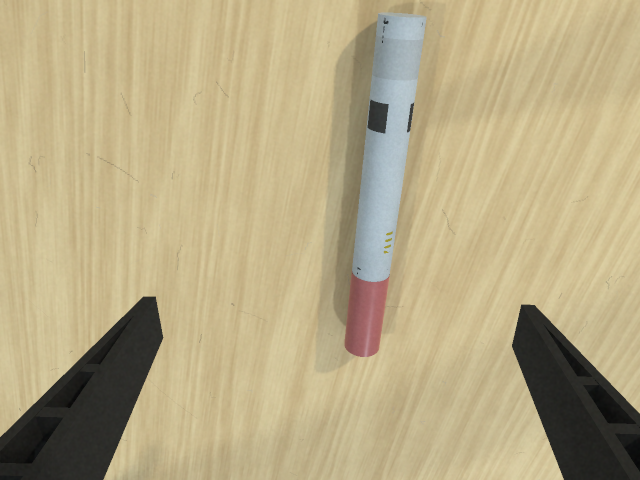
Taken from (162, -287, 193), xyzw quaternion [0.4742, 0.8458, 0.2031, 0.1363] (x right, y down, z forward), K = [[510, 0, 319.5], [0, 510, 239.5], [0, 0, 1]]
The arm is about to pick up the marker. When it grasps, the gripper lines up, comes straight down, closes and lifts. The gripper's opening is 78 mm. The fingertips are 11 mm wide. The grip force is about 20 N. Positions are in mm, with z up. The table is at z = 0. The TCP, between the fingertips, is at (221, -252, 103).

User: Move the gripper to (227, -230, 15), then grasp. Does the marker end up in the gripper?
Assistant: No.

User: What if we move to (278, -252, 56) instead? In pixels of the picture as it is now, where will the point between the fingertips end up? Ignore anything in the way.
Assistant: (249, 349)
